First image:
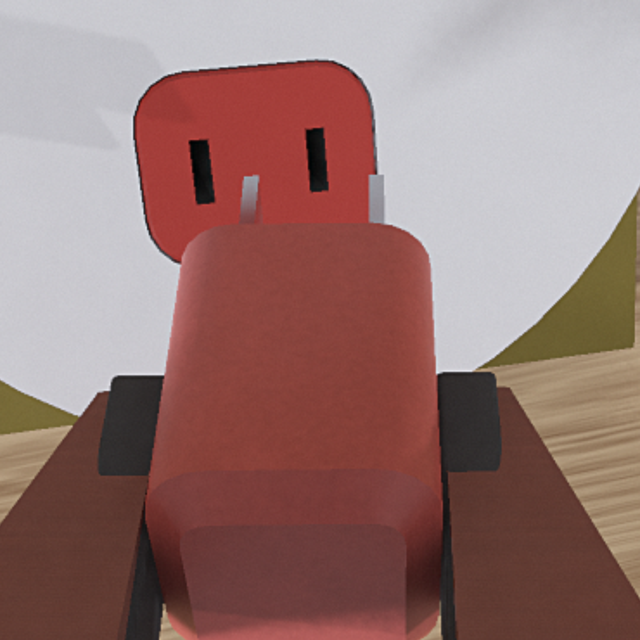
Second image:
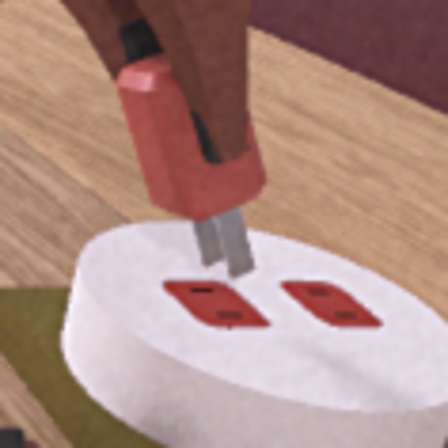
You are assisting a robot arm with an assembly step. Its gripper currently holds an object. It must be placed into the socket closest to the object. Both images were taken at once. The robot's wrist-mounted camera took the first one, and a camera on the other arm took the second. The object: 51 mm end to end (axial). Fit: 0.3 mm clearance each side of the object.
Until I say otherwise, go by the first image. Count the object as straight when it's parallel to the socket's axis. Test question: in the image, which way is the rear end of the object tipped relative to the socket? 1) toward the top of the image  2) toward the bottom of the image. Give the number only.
2
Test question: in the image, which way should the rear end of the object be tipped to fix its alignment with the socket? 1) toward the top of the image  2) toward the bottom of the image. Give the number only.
1
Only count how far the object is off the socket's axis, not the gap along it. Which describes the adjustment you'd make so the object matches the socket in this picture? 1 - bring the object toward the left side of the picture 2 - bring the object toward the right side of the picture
1
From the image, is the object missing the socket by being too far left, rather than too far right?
No
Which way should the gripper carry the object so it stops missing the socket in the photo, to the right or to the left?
It should carry it to the left.
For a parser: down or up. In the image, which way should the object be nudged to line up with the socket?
up
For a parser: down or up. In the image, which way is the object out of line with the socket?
down
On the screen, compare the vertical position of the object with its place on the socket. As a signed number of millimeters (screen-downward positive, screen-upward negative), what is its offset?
+1.6 mm
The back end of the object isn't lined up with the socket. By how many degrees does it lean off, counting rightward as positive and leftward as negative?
-11.7°
